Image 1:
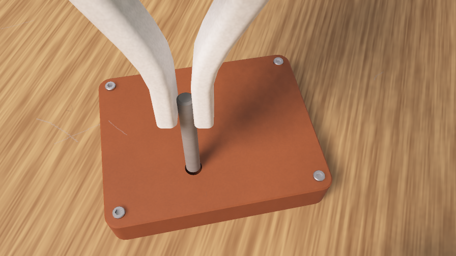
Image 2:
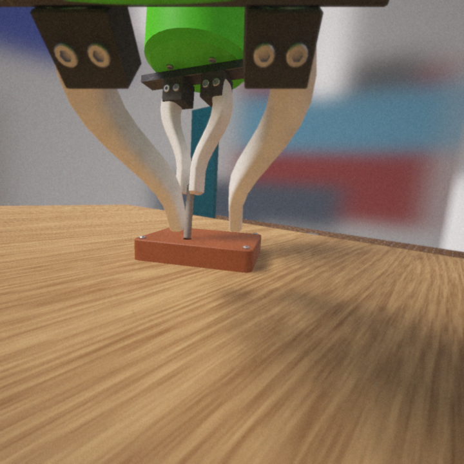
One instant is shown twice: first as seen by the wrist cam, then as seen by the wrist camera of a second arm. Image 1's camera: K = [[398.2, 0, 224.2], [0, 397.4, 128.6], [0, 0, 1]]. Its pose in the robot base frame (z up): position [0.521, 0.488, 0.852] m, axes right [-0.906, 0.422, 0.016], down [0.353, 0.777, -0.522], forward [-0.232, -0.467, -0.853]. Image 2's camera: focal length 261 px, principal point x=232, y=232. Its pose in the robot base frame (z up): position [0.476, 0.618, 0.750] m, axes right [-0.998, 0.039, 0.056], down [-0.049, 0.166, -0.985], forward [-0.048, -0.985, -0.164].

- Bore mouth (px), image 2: x=187, y=238
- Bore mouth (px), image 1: x=193, y=167
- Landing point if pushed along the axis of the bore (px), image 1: x=193, y=167
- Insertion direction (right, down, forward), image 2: [-0.06, 0.98, 0.16]
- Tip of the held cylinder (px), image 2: x=187, y=238
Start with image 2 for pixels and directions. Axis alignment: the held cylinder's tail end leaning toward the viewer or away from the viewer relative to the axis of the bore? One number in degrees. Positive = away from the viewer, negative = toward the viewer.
+6
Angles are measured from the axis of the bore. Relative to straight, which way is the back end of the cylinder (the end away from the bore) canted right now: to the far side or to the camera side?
Far side
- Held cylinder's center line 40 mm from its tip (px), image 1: x=185, y=99
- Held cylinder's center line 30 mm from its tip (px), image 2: x=190, y=199
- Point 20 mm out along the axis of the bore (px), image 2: x=188, y=212
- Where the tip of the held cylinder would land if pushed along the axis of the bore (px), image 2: x=187, y=238
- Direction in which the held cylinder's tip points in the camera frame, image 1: [0.00, 0.61, 0.79]
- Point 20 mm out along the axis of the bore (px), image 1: x=190, y=142
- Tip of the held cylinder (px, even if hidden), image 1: x=193, y=167
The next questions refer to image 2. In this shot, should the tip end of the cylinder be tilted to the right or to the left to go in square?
It should be tilted to the right.
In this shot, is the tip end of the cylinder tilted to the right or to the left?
It's tilted to the left.
